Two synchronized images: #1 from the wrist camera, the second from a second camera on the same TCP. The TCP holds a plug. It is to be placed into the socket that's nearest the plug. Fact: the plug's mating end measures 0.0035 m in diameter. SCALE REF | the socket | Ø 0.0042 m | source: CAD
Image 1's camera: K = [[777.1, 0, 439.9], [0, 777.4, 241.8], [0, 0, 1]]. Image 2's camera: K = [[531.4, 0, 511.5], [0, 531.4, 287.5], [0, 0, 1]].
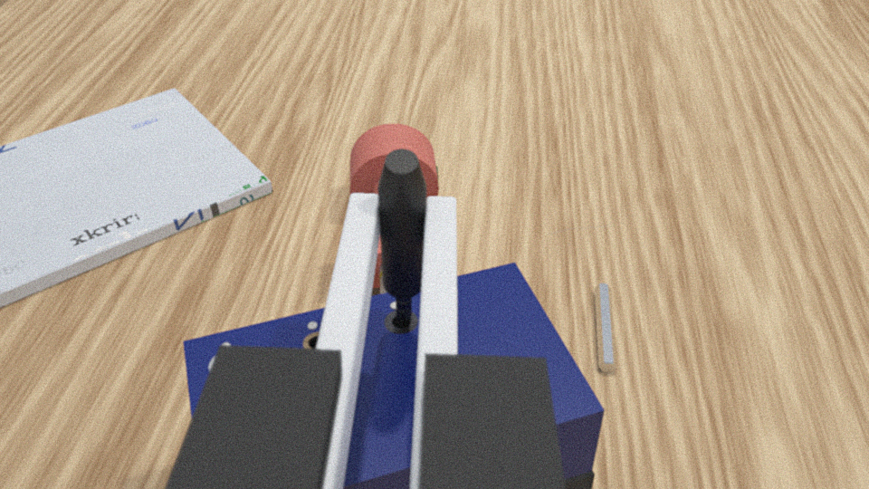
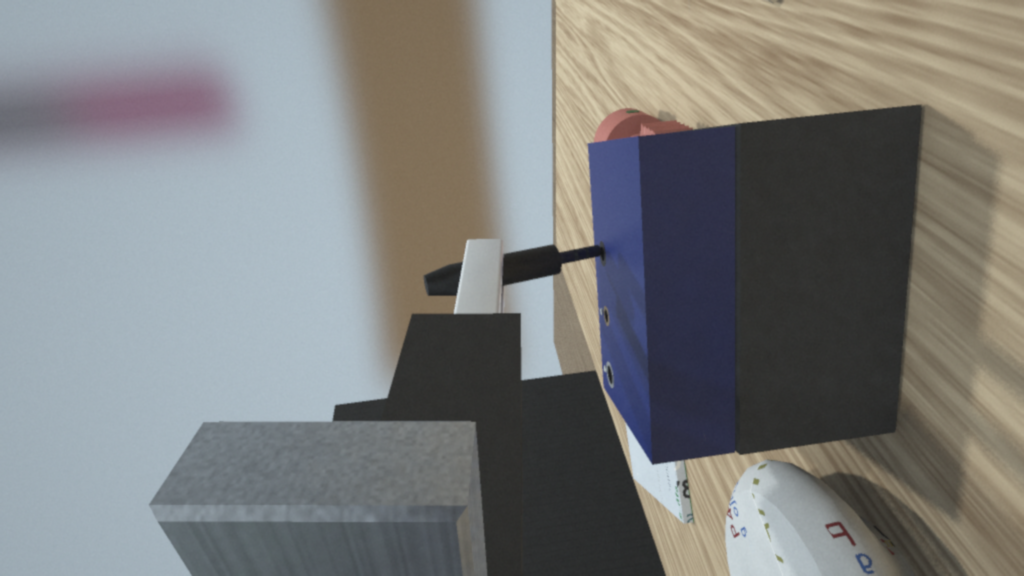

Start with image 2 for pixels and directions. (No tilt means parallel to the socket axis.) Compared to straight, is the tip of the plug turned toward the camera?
No
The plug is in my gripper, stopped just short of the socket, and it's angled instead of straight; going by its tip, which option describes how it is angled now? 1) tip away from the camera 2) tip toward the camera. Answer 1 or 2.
1
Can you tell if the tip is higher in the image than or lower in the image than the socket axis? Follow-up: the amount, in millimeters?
1.1 mm higher
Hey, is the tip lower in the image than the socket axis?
no
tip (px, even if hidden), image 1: [403, 315]
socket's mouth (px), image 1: [401, 321]
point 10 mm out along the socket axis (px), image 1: [399, 288]
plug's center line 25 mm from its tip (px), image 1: [403, 250]
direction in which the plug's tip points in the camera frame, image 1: [-0.03, 0.59, 0.81]
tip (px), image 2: [599, 250]
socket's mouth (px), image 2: [602, 253]
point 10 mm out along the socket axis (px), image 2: [568, 257]
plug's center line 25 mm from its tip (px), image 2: [518, 266]
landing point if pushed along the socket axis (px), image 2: [601, 250]
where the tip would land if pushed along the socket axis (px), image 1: [404, 317]
